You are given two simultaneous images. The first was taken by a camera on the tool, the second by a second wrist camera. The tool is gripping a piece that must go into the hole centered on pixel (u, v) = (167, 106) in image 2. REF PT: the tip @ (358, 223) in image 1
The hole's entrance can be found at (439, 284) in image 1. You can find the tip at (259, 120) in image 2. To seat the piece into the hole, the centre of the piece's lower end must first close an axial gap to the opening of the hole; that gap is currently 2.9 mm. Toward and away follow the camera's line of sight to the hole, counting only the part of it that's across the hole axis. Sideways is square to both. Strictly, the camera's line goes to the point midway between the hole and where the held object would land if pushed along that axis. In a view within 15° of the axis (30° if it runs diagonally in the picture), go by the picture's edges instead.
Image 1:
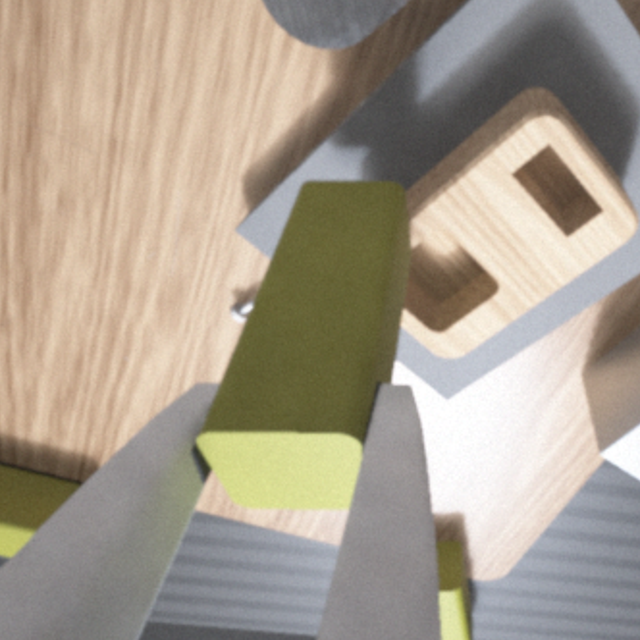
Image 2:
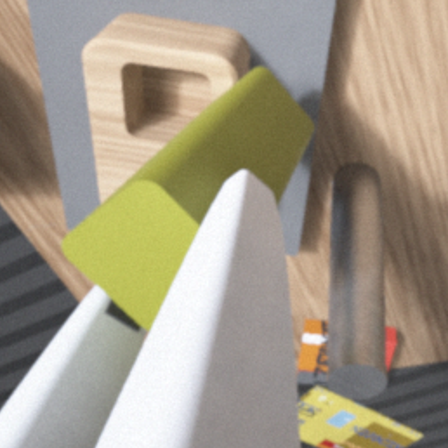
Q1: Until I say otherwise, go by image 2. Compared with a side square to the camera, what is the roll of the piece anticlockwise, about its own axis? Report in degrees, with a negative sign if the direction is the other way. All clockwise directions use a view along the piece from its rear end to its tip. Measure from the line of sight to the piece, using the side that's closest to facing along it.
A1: -14
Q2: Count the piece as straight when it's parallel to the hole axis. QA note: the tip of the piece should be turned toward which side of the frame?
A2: Left
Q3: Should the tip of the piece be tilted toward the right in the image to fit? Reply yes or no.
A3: no
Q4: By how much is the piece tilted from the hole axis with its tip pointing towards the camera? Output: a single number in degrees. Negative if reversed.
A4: -5
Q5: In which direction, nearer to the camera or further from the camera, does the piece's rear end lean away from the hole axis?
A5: Nearer
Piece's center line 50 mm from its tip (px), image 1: (319, 372)
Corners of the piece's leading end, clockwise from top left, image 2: (200, 111), (262, 61), (319, 129), (257, 173)
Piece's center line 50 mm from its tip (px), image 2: (198, 200)
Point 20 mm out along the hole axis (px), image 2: (145, 141)
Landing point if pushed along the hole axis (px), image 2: (261, 115)
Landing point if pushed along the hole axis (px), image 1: (360, 218)
